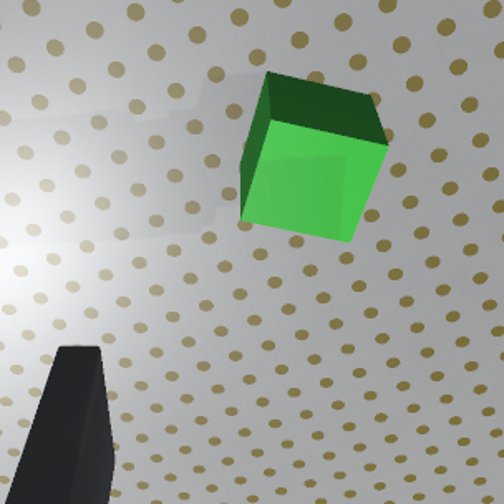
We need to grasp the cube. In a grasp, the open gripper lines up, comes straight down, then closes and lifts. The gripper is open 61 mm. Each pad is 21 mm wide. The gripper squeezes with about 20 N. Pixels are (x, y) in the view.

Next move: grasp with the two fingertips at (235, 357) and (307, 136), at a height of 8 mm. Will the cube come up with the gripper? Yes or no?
No
